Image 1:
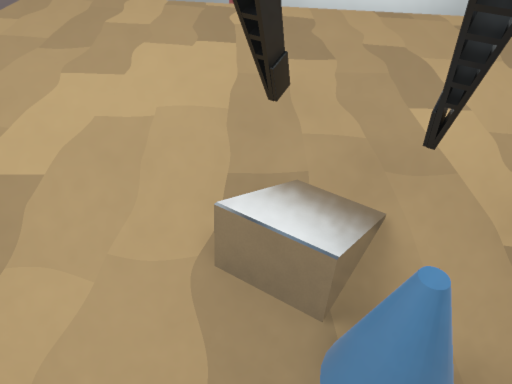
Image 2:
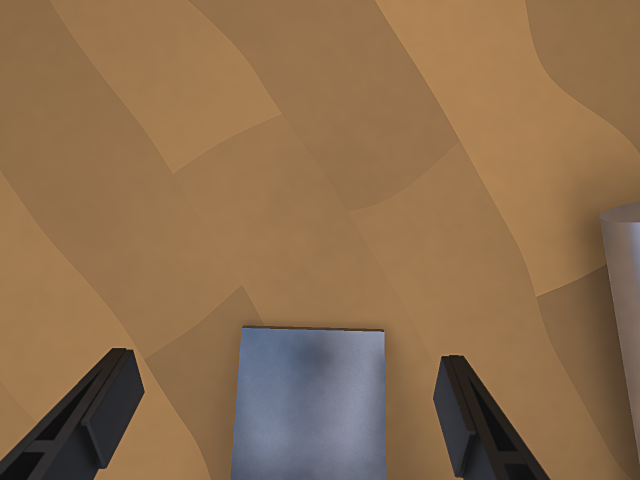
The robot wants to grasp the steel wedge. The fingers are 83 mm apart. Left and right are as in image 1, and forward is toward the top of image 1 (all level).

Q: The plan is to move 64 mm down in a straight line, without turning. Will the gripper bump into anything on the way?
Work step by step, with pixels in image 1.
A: Path of the gripper's tip: [350, 112] to [331, 204]
Height above the table: 54 mm to -10 mm
After 52 mm, a finger hits the table at [267, 174].
Answer: Yes
